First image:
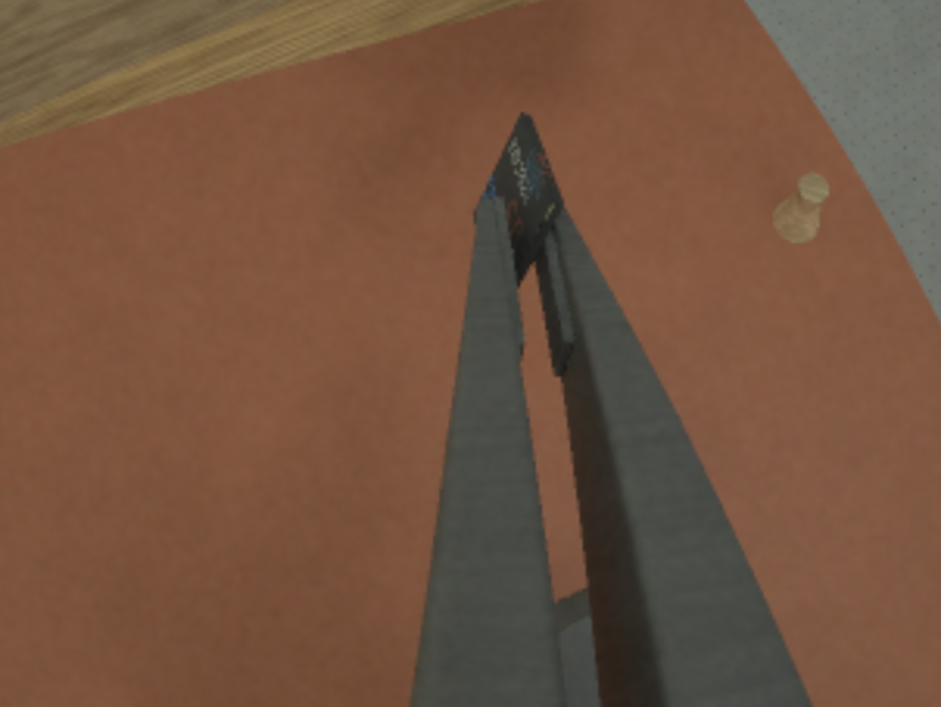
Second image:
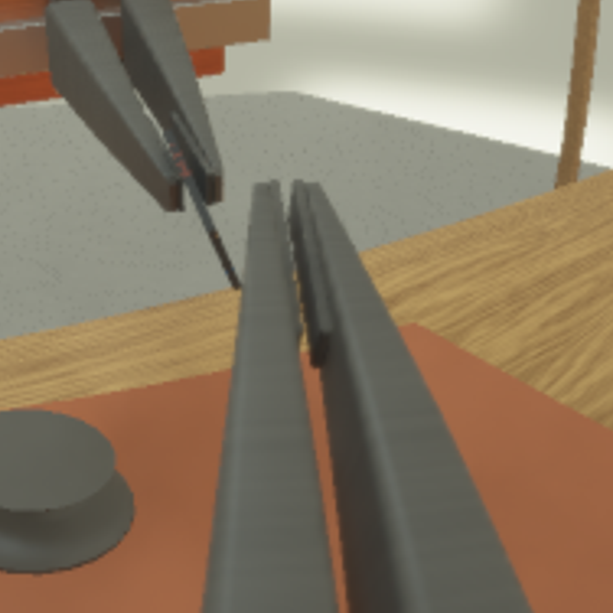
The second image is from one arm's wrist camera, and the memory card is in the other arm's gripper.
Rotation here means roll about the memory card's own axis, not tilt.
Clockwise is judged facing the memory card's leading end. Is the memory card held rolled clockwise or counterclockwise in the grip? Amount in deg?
20 deg counterclockwise
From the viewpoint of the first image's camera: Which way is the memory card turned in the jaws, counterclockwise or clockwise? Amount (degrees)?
20 deg clockwise
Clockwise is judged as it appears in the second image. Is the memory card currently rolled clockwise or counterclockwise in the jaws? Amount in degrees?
20 deg counterclockwise
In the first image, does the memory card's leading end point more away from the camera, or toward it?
Away
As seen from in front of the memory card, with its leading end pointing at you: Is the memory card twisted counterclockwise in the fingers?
Yes
